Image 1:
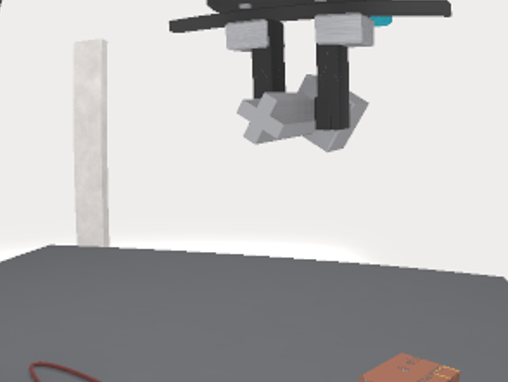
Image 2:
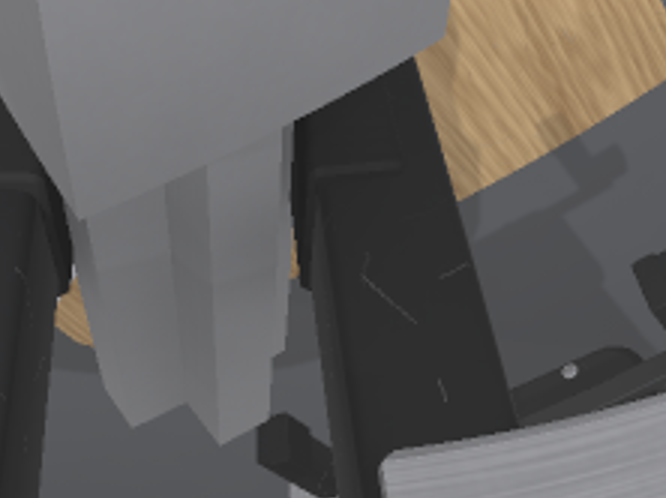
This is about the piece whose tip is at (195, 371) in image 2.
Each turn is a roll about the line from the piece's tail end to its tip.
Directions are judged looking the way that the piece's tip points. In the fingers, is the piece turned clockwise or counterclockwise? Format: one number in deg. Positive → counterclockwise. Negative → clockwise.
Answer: 30
